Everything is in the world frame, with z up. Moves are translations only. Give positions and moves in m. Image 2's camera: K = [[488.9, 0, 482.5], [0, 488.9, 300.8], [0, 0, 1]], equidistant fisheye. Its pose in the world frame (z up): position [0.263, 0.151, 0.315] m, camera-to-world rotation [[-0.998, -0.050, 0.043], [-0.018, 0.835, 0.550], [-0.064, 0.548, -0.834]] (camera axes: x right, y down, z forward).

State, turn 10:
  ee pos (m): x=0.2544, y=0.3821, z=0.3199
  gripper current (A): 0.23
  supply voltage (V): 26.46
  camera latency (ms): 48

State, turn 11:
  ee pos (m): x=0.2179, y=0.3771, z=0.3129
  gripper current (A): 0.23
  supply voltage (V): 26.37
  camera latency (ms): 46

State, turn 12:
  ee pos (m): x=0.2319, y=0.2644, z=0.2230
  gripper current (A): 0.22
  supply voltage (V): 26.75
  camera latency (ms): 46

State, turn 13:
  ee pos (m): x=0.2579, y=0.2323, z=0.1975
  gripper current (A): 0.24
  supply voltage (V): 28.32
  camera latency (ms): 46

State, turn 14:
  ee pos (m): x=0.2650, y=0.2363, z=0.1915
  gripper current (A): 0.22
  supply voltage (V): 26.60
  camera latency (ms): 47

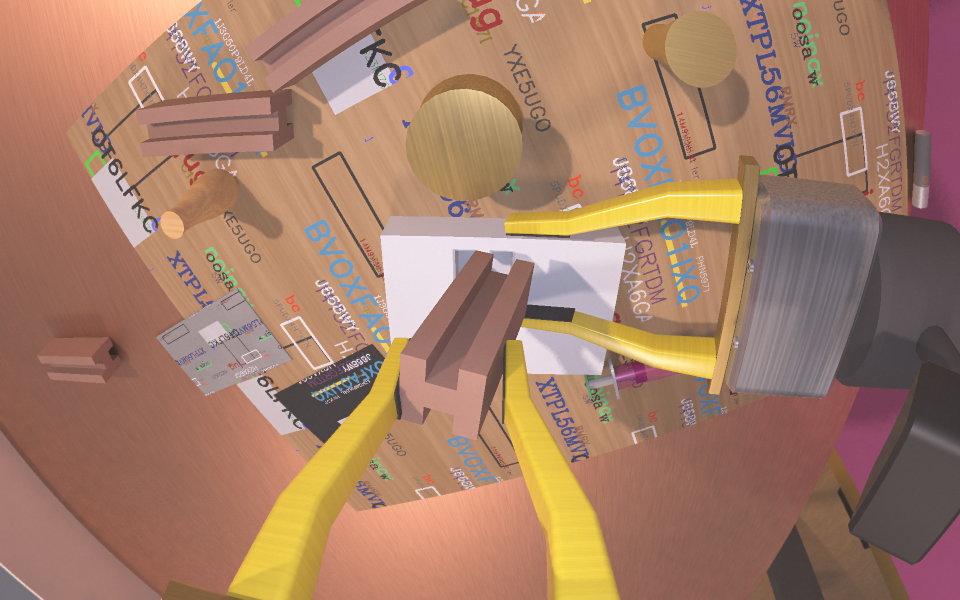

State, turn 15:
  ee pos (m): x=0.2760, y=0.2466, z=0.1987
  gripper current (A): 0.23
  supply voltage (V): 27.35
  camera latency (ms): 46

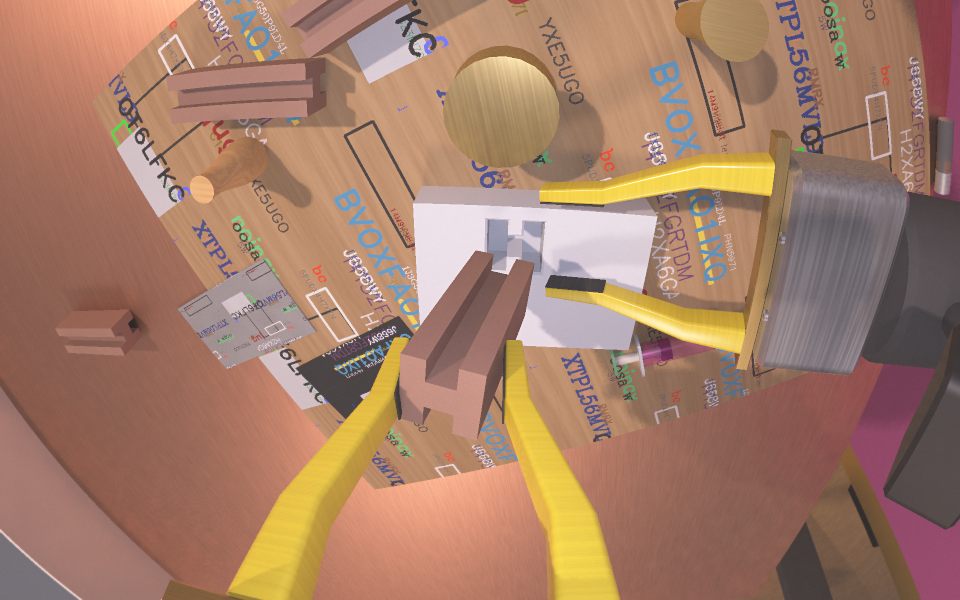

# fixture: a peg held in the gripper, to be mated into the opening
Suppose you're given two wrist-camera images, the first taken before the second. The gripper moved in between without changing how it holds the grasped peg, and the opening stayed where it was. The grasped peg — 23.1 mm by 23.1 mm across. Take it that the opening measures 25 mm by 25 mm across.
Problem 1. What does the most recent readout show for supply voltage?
27.35 V
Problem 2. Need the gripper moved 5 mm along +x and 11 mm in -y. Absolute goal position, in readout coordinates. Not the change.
x=0.2810, y=0.2356, z=0.1987
